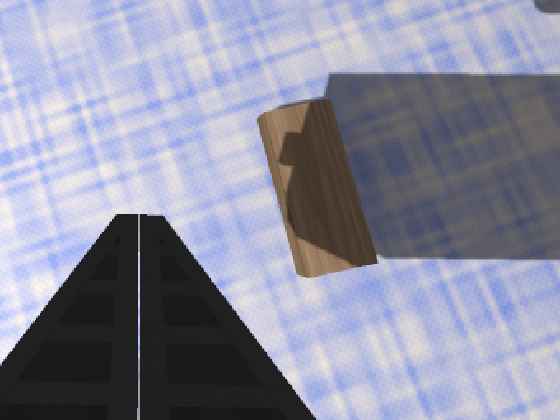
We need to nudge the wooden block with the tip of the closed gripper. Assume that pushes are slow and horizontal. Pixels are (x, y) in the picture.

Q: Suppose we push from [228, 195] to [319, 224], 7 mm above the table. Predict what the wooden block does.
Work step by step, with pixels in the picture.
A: In the picture, it goes mostly right.
The center of mass is at [313, 186].
The push's line passes below the center of mass.
Pushing right, below the center of mass, turns it counterclockwise.
Answer: It slides, and turns counterclockwise by about 30° (seen from above).
